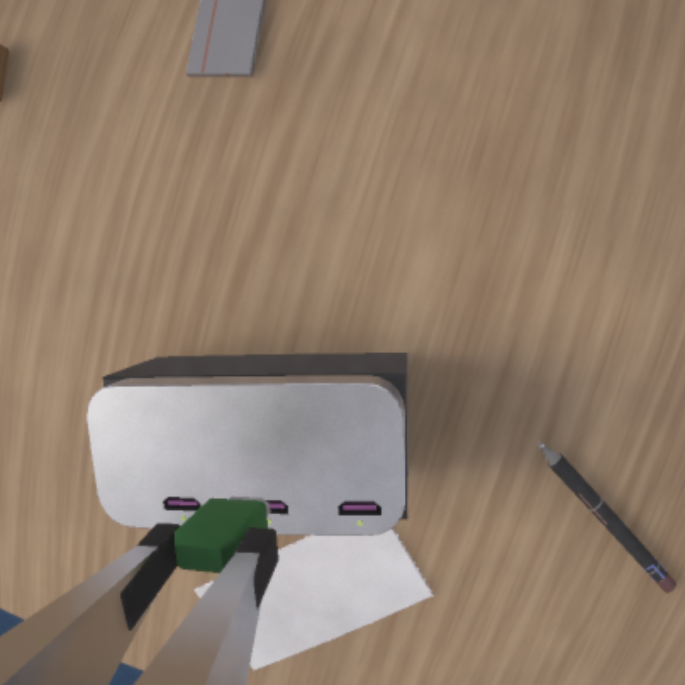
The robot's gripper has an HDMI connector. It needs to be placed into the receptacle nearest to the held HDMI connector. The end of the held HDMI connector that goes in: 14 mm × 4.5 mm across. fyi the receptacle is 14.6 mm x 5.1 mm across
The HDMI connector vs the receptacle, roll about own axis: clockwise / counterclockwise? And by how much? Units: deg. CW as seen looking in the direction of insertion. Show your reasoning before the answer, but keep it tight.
Across its tip, its midline runs from [226, 502] to [269, 505]
Matched to the receptacle, that would run from [226, 502] to [269, 504]
So it's rolled about 0°
So: 0°
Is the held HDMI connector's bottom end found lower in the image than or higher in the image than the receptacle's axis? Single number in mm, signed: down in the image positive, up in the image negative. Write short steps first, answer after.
Tip at [247, 503], receptacle at [267, 506]
Gap along the axis ≈ 23.5 mm
Pushed straight in, it lands at [265, 478]
Its miss has a component of 29.0 px up in the image
Scale that way ≈ 2.77 px/mm
Offset = 29.0 / 2.77 = 10.5 mm
So: -10.5
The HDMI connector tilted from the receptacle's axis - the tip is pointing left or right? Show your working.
Tip at [247, 503]
30 mm back along its center line: [211, 544]
If it were straight, that would be at [218, 546]
The difference has a component of 6.6 px left
At about 3.68 px/mm, that's 6.6 / 3.68 = 1.8 mm
Its back end leans asin(1.8 / 30) = 3° that way, so its tip points right
So: Right
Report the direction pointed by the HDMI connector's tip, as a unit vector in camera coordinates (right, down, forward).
[0.06, -0.18, 0.98]
